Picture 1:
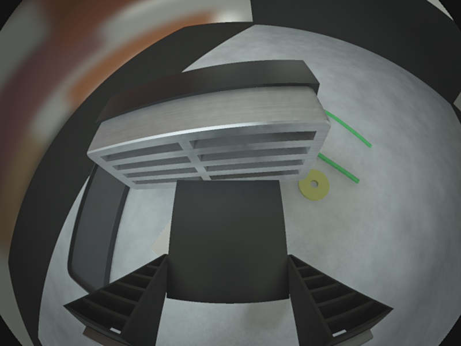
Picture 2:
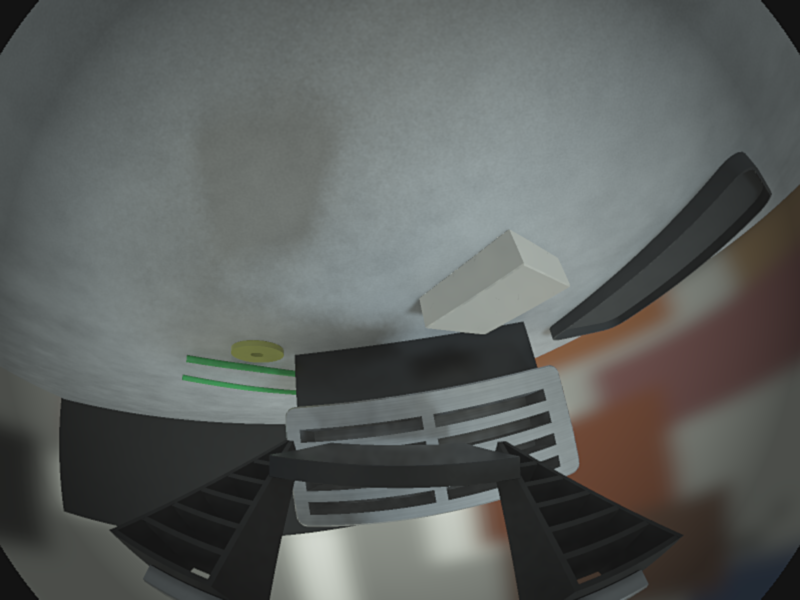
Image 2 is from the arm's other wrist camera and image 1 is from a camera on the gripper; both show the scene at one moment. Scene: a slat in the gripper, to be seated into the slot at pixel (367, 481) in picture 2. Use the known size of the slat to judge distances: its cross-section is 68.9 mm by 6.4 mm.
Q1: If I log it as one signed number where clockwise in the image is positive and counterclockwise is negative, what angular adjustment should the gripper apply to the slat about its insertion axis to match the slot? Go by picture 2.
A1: -9°

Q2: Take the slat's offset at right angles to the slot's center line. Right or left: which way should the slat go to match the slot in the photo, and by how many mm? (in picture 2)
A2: Left, 16.2 mm

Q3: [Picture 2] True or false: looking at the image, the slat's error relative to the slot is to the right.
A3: True

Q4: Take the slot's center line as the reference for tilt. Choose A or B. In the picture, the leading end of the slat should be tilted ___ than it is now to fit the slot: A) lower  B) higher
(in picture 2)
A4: A

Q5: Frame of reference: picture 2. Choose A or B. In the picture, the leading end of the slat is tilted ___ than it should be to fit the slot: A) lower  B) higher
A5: B

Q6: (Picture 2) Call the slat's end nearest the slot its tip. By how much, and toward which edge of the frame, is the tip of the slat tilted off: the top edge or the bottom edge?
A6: 3° toward the top edge

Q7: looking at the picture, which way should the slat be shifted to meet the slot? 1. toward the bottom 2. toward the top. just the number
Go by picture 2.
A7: 1

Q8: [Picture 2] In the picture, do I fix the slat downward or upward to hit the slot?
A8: Fix it downward in the picture.

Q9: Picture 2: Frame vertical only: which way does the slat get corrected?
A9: Toward the bottom
